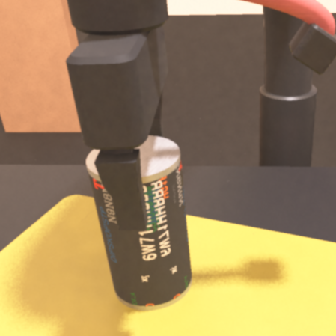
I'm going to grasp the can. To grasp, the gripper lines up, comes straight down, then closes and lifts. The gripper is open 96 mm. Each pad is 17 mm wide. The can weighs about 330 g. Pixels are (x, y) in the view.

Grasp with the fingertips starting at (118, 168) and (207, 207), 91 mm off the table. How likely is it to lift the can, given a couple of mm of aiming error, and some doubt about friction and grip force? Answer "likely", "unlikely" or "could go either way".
likely
